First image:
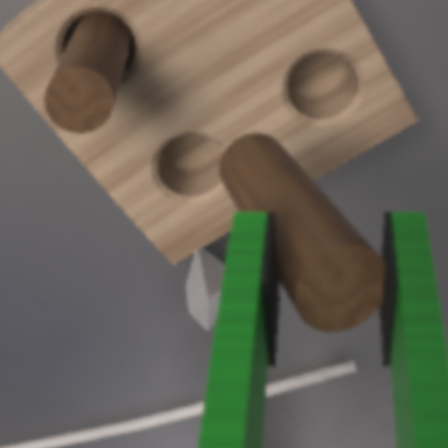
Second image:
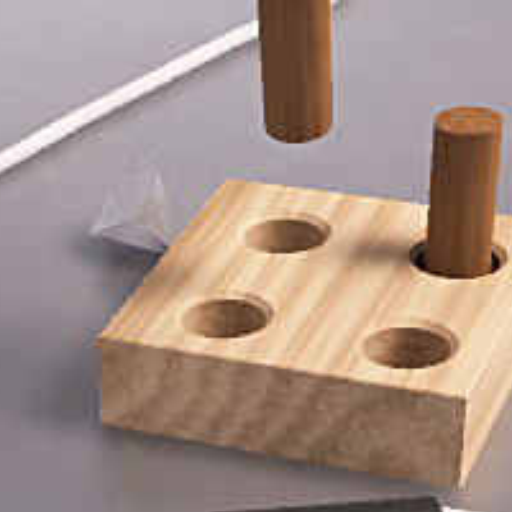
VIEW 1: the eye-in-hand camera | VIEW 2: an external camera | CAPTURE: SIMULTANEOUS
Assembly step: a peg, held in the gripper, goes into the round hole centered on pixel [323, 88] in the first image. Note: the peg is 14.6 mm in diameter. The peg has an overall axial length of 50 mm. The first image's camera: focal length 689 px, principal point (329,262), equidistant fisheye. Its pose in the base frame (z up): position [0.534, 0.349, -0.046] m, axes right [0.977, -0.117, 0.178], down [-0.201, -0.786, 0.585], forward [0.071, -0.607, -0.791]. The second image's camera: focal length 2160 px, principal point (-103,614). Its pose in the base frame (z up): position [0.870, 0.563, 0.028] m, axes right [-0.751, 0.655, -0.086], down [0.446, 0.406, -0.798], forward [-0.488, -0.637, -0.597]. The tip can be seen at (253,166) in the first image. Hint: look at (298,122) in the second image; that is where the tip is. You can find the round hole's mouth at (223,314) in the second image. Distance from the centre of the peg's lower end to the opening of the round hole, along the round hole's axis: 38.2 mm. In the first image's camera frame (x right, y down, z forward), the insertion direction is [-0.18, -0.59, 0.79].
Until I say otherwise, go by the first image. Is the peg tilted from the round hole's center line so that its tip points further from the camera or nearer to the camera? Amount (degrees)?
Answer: 3° further
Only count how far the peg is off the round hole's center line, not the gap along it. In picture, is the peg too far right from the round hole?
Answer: No
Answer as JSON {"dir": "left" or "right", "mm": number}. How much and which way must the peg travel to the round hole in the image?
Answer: {"dir": "right", "mm": 21}
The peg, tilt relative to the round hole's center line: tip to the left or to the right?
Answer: left
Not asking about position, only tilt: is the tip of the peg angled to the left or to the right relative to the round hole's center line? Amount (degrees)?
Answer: 11° left
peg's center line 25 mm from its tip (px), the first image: (289,216)
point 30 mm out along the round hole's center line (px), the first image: (347,138)
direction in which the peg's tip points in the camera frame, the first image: [-0.35, -0.47, 0.81]
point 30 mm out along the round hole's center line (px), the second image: (224,189)
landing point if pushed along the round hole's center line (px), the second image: (294,281)
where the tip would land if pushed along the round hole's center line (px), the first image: (241,96)
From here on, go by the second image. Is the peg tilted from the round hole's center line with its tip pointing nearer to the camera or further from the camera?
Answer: further
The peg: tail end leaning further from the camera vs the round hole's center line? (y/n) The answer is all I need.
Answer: no
